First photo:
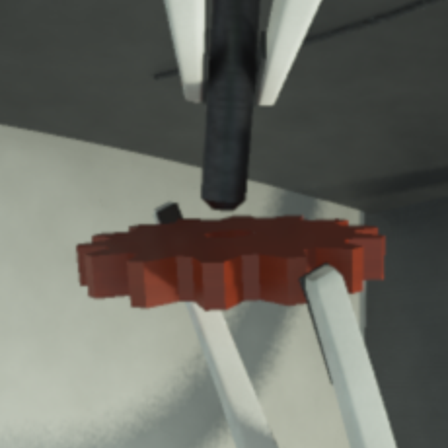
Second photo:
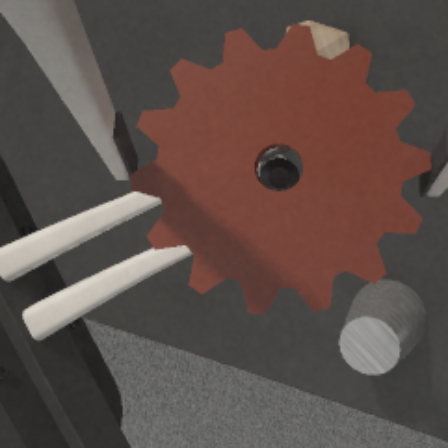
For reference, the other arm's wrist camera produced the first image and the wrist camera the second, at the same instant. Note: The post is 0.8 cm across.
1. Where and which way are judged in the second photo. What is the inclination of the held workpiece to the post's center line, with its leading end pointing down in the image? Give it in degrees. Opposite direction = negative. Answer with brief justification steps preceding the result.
Leading end at [280, 169]
10 mm back along its center line: [277, 166]
If it were straight, that would be at [282, 171]
The difference has a component of 5.0 px up in the image
At about 5.61 px/mm, that's 5.0 / 5.61 = 0.9 mm
Its rear end leans asin(0.9 / 10) = 5° that way, so its leading end points down in the image
=> 5

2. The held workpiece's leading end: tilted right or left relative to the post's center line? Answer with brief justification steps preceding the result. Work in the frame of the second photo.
Leading end at [280, 169]
10 mm back along its center line: [277, 166]
If it were straight, that would be at [282, 171]
The difference has a component of 4.9 px left
At about 5.77 px/mm, that's 4.9 / 5.77 = 0.8 mm
Its rear end leans asin(0.8 / 10) = 5° that way, so its leading end points right
=> right

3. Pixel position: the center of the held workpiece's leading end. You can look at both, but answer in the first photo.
[229, 233]

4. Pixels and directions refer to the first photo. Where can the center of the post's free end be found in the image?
[222, 209]

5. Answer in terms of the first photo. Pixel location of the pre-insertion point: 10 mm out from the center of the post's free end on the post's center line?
[218, 264]

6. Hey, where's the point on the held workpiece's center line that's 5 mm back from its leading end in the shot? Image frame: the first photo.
[231, 261]

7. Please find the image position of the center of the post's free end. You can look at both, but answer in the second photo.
[279, 178]

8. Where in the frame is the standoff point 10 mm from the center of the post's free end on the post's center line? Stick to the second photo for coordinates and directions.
[281, 180]

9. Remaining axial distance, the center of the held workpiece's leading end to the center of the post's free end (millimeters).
4.5 mm

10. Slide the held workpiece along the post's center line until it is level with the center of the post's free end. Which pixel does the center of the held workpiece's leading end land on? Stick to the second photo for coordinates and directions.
[280, 169]

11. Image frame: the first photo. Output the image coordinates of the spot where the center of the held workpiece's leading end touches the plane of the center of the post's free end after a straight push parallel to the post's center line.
[231, 209]

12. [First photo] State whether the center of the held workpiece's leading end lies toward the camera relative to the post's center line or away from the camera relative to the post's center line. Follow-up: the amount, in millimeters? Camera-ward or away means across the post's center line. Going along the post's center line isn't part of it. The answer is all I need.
away, 0.9 mm

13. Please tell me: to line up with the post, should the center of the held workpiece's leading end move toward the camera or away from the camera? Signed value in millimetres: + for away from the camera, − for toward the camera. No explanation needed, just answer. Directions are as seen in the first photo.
-0.9
